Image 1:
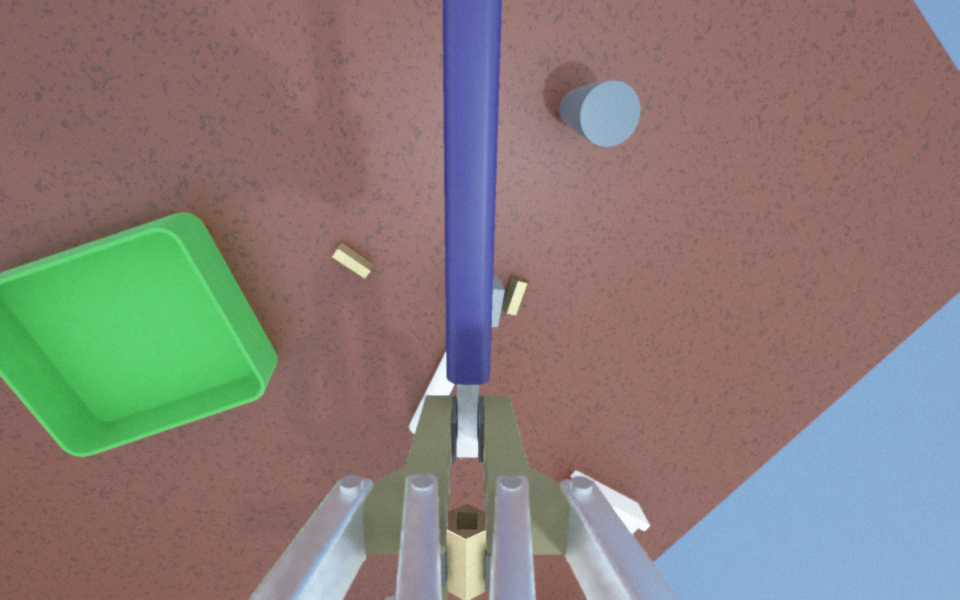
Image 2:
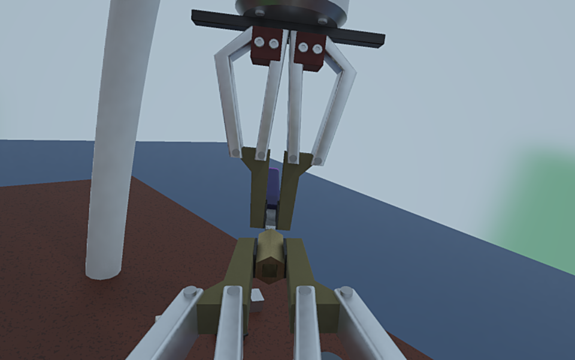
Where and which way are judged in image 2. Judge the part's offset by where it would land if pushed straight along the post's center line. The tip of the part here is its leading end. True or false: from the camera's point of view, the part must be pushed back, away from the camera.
True

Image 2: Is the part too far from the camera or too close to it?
Too close to the camera, by 5.8 mm.
